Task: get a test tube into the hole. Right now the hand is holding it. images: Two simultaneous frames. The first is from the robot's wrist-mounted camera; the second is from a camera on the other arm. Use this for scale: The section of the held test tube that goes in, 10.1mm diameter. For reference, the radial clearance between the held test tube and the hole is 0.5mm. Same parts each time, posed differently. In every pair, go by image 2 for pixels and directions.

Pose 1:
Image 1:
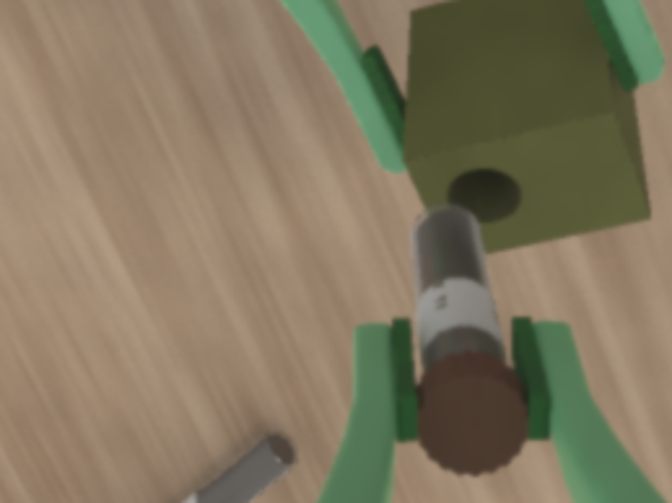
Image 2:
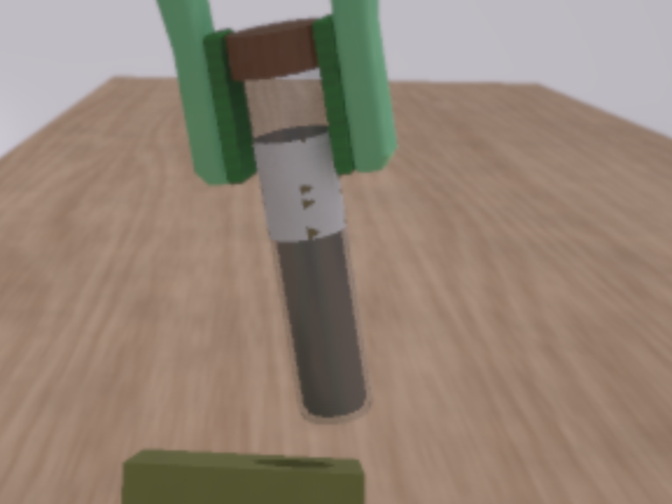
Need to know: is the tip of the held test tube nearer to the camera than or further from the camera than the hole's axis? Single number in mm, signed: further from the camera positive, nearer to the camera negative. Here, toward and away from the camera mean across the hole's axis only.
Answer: -1.4
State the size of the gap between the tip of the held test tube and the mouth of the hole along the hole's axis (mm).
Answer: 7.3

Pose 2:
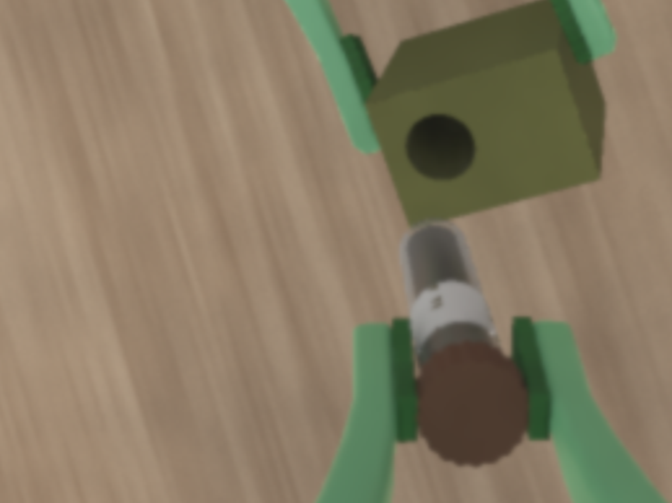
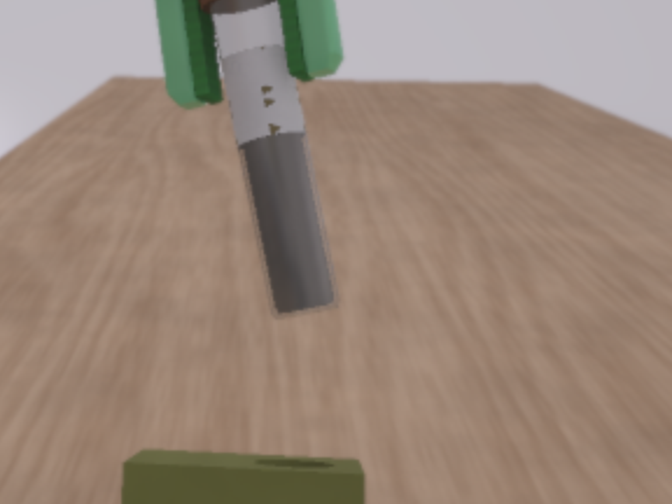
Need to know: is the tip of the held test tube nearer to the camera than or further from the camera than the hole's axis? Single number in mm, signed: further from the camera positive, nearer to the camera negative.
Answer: 8.2
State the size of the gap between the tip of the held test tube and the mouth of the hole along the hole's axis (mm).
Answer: 20.4

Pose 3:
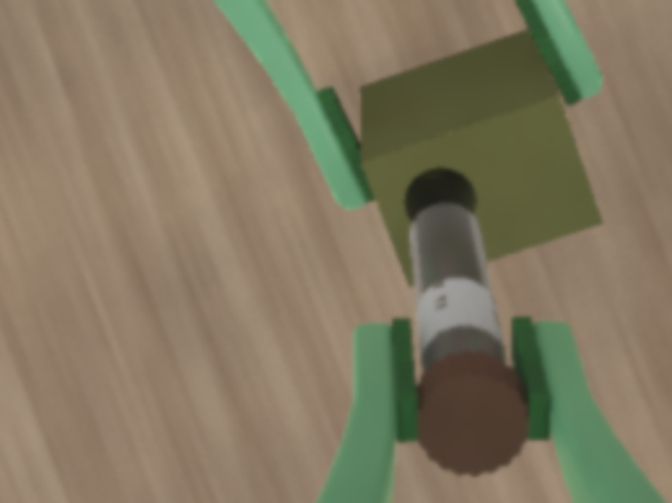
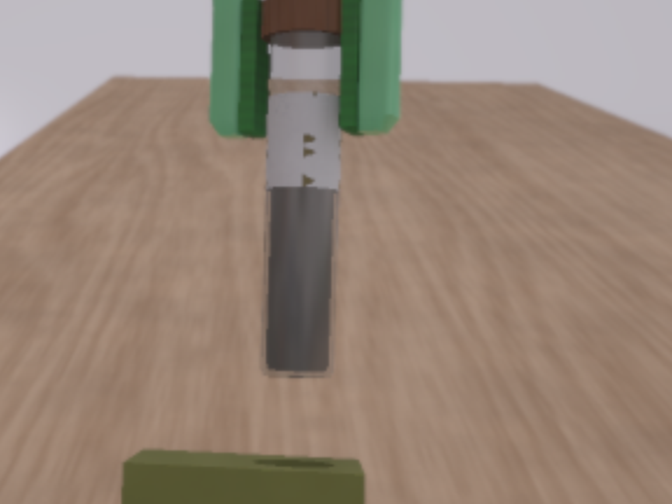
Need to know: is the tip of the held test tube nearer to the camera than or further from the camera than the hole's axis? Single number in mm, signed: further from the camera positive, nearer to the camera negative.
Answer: 0.0
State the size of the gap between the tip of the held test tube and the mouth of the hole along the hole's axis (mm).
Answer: 11.7
